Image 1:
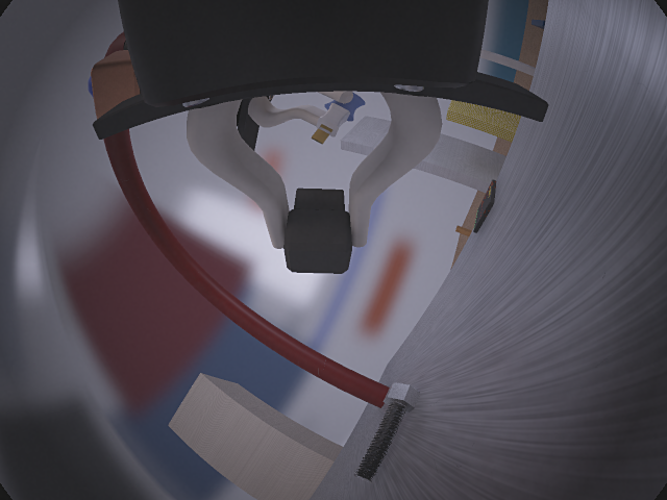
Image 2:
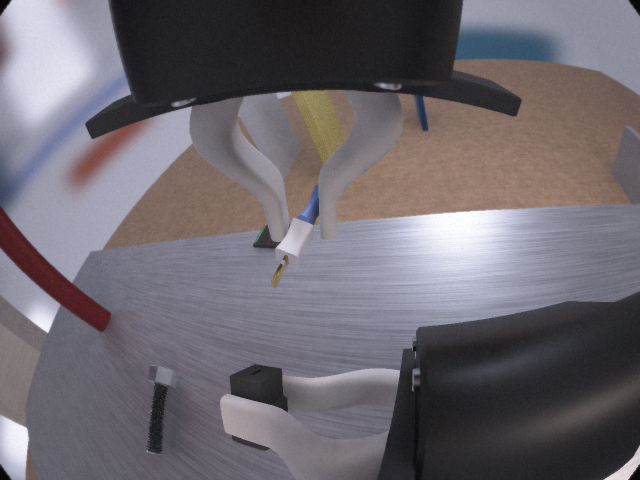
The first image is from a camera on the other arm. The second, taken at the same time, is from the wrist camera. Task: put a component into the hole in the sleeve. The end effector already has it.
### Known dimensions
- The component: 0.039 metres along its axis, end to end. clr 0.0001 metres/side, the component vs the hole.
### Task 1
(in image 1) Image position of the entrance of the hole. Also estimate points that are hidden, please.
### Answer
(319, 200)

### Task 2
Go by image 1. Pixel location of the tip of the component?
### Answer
(316, 140)

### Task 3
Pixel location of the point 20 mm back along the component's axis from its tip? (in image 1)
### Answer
(336, 115)

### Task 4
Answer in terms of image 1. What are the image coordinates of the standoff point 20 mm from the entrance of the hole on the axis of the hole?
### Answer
(321, 169)

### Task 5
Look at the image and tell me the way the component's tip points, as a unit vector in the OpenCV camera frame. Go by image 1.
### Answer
[-0.43, 0.84, -0.33]

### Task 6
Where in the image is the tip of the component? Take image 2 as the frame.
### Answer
(273, 285)

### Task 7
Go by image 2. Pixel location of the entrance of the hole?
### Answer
(256, 372)

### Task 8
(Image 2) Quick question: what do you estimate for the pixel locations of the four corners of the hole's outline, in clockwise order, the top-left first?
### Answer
(250, 374), (259, 369), (263, 370), (253, 374)

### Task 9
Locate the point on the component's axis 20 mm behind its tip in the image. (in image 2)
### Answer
(299, 235)

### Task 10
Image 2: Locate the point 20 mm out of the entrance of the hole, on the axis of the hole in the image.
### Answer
(255, 315)

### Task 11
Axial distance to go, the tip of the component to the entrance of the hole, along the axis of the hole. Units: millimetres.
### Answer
30.5 mm

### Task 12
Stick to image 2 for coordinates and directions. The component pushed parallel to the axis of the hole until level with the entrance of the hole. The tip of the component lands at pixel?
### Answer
(275, 377)

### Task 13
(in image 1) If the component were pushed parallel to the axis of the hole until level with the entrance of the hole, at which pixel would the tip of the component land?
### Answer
(313, 182)

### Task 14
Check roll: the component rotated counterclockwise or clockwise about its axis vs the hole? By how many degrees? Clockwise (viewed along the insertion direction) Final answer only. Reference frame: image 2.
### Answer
16° counterclockwise

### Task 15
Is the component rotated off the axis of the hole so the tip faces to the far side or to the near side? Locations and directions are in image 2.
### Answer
Near side

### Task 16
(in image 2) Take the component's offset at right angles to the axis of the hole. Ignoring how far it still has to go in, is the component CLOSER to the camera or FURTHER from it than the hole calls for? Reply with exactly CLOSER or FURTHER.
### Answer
CLOSER

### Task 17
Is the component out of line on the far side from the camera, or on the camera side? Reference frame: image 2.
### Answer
On the camera side, 6.1 mm.

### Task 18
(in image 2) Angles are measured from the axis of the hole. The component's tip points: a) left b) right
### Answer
a

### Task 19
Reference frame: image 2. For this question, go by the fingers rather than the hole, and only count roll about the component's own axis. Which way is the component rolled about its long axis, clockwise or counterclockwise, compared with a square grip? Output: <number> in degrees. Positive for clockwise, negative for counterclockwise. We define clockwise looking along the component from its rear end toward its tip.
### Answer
-5

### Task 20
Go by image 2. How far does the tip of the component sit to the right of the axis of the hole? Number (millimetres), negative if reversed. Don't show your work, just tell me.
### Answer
5.9

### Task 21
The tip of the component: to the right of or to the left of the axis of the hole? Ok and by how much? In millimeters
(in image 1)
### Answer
2.6 mm left

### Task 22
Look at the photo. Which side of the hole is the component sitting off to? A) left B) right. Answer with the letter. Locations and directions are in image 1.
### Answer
A
